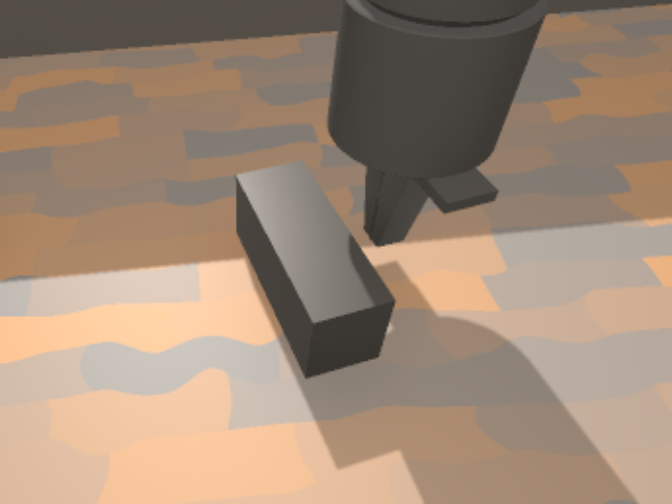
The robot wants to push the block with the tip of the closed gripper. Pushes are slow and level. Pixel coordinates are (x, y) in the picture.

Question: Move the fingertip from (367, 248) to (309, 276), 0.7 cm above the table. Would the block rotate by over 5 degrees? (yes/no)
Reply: no
